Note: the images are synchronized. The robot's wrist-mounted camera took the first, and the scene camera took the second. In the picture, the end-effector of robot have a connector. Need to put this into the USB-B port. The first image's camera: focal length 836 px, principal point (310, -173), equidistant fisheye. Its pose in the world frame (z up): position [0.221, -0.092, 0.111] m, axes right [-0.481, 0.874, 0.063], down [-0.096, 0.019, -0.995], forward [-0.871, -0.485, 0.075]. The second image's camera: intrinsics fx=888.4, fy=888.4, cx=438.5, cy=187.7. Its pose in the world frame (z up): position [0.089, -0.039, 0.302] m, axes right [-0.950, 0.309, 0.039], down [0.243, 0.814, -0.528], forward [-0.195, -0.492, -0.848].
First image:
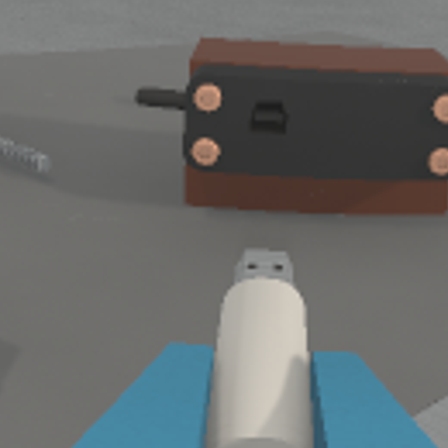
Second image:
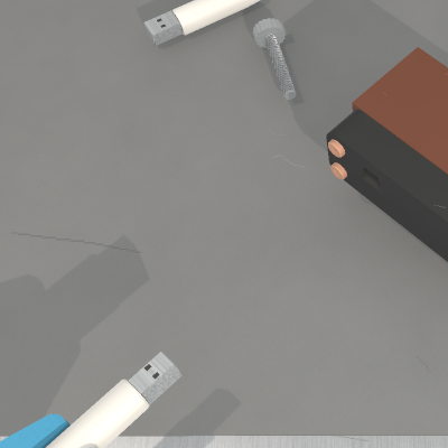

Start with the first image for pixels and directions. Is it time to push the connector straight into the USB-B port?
Yes. It's lined up and straight, so push it straight in.
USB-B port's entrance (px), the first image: (268, 117)
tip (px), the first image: (264, 272)
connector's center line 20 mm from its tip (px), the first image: (262, 341)
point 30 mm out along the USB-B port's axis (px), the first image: (267, 156)
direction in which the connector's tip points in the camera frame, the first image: [-0.04, 0.08, 1.00]
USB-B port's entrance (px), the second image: (371, 179)
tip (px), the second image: (170, 361)
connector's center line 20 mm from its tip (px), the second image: (114, 412)
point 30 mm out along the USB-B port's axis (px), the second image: (305, 239)
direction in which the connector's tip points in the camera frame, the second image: [0.66, -0.62, 0.42]
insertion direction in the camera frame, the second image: [0.65, -0.63, 0.42]
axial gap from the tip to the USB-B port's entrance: 84 mm
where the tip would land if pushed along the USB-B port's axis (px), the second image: (371, 179)
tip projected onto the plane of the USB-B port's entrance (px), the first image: (268, 117)
